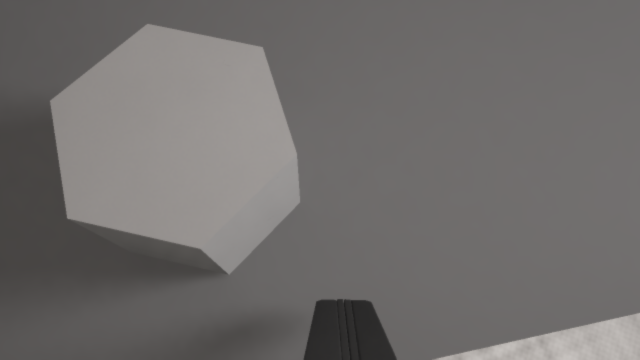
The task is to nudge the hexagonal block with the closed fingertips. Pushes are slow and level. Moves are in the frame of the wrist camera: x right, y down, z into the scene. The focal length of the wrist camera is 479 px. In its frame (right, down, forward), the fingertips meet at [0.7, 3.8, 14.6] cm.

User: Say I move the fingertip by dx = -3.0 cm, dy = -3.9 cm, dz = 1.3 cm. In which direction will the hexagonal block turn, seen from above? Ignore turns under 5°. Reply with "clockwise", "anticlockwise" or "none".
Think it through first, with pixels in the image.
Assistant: The push goes from [343, 305] to [251, 177].
In the image, it goes mostly up.
The center of mass is at [191, 158]. Projected to the push's height, it's at [199, 170].
The push's line passes right of the center of mass.
Pushing up, right of the center of mass, turns it counterclockwise.
Answer: anticlockwise

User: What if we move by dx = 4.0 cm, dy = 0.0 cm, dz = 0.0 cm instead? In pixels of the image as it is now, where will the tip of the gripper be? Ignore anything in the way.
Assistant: [473, 305]
